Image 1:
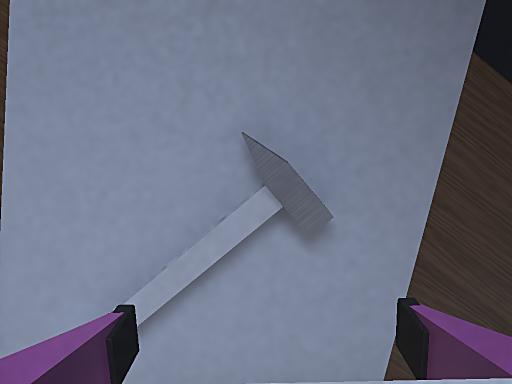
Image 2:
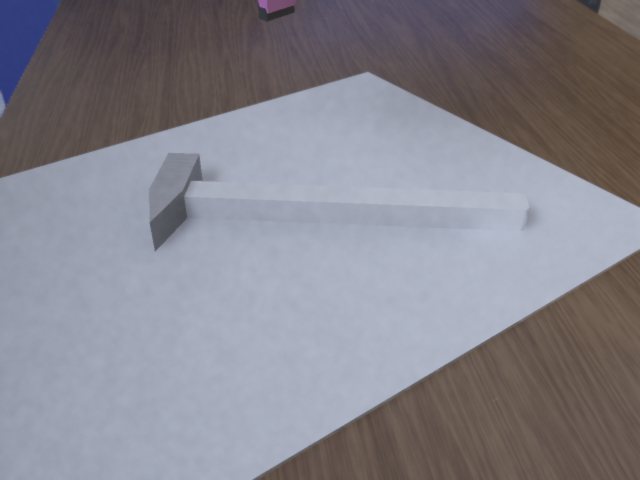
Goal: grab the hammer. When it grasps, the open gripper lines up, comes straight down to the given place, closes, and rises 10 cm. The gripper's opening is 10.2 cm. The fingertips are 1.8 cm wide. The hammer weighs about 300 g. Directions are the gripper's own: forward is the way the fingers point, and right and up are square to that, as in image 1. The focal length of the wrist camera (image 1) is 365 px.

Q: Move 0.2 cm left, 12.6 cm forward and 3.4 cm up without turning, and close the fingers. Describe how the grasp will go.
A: It's held firmly, and lifts cleanly.

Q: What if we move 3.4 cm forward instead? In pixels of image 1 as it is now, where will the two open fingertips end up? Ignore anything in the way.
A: [160, 289] and [370, 284]

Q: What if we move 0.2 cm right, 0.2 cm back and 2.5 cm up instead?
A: [133, 269] and [404, 262]
